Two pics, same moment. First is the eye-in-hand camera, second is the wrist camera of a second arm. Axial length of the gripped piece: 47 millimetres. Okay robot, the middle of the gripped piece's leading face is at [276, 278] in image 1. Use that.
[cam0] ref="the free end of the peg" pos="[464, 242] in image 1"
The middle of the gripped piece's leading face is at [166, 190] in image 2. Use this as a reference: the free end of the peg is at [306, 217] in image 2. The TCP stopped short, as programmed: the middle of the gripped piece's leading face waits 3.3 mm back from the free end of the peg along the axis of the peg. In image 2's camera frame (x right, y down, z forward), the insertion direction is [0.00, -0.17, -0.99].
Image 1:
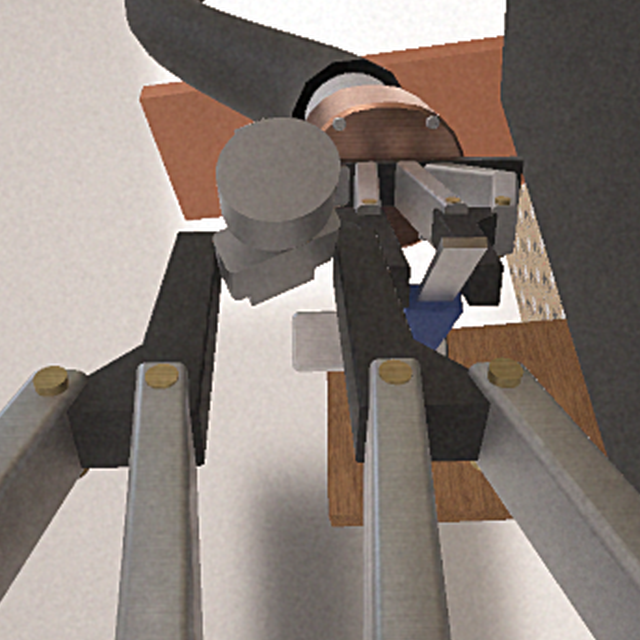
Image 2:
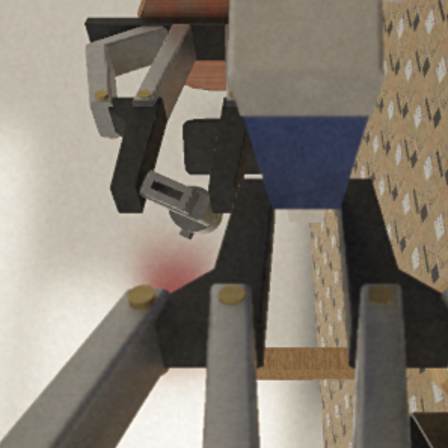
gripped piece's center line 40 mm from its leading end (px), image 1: [277, 190]
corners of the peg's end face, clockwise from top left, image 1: [442, 237], [486, 237], [487, 247], [443, 248]
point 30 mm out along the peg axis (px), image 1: [506, 170]
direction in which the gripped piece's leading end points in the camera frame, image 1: [-0.02, 0.33, 0.94]
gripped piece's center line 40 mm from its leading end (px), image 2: [195, 209]
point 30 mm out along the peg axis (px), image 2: [306, 233]
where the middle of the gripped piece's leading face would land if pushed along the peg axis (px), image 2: [164, 187]
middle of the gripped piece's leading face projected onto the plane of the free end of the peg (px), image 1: [276, 284]
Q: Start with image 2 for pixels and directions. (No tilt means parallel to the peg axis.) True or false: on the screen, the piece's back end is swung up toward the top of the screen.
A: True
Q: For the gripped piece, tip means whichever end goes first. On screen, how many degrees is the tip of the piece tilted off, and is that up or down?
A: 2°, down
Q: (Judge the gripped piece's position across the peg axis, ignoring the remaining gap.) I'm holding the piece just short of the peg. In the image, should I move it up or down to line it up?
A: down
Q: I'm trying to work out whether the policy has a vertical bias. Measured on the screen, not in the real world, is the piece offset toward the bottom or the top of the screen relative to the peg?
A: Top
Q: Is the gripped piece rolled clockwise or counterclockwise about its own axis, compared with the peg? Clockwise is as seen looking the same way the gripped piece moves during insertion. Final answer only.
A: counterclockwise
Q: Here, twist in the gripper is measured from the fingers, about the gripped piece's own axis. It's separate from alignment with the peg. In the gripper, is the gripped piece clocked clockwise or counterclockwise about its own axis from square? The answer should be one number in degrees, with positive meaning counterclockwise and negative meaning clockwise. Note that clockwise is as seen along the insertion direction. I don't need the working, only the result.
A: 24
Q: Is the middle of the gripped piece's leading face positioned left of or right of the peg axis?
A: left
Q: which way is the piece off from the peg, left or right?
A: left
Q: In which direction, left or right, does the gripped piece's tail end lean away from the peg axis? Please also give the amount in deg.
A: right, 1°
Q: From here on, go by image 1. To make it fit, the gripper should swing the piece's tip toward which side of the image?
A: Right
